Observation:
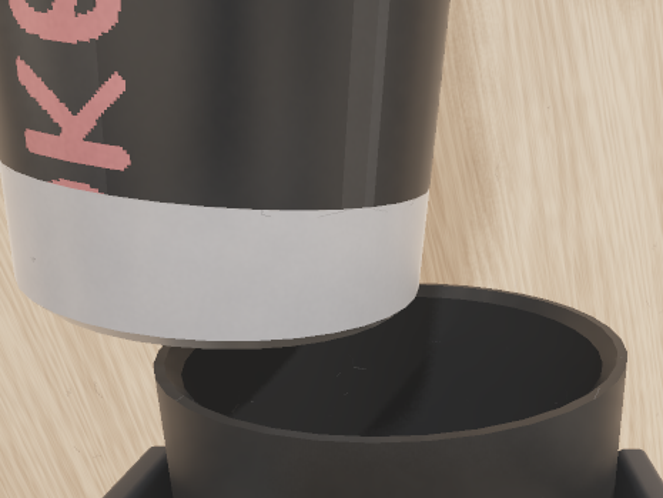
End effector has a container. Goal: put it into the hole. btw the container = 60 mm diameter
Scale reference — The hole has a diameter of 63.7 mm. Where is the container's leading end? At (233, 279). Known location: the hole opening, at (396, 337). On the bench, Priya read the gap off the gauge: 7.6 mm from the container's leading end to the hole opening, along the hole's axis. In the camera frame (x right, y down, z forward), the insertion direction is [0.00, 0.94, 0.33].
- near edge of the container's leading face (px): (213, 348)
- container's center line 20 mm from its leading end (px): (233, 152)
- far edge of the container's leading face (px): (246, 235)
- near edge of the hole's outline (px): (432, 425)
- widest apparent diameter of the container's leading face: 370 px
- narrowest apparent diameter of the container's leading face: 115 px
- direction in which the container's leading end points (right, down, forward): [-0.12, 0.91, 0.39]
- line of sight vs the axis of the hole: 71°
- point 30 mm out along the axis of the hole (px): (391, 137)
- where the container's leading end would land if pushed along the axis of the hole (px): (238, 323)
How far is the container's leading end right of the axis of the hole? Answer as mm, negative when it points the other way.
-25
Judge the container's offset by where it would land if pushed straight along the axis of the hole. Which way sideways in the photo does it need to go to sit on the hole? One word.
right
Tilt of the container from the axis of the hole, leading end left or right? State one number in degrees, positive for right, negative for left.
-6
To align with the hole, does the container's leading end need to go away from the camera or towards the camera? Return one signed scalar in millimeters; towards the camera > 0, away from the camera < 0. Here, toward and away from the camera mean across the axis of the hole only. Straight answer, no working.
12
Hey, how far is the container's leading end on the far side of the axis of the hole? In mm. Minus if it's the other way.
12
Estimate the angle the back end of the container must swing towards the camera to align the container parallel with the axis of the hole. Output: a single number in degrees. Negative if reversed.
-5
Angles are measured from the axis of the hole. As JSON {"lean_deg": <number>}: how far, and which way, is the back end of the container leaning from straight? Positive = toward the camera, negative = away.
{"lean_deg": 5}
